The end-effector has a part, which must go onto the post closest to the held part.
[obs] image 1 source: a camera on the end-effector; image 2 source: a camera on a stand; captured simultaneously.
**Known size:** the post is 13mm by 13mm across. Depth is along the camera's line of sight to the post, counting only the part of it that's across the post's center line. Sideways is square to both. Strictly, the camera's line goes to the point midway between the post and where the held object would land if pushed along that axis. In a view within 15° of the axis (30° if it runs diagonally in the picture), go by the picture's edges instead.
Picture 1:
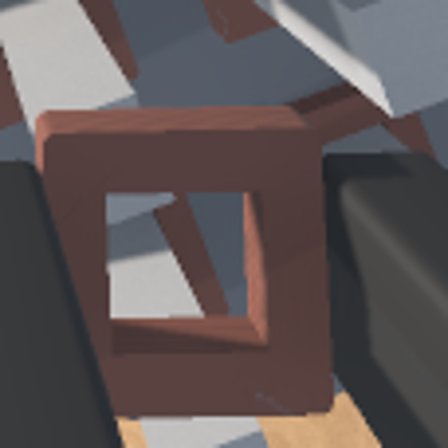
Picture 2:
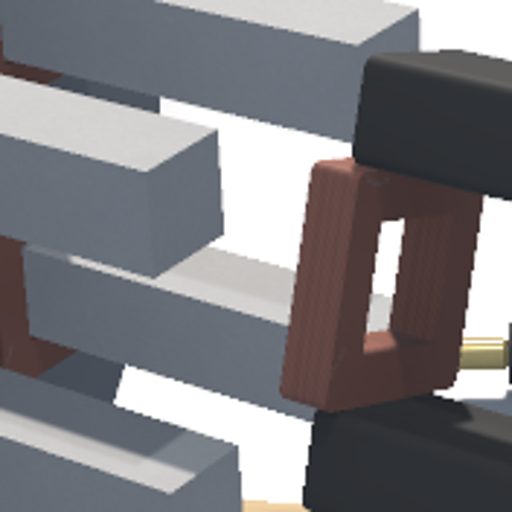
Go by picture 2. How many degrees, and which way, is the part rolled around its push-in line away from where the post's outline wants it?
19° clockwise.
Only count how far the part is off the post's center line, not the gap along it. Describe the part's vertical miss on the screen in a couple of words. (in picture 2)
Too far down
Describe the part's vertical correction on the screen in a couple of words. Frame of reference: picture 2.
Move it up
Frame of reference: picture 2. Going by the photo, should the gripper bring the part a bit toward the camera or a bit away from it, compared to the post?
A bit toward the camera, 2.3 mm.
